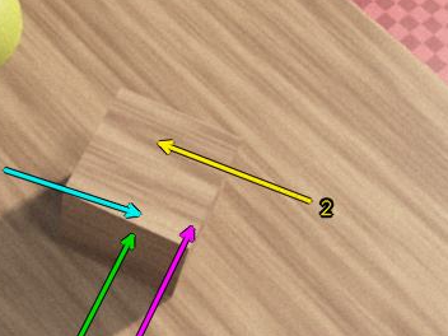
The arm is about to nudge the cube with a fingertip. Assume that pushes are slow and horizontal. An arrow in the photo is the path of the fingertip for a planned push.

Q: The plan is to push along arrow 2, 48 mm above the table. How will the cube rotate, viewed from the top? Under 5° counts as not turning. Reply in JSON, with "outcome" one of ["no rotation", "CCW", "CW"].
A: {"outcome": "CCW"}
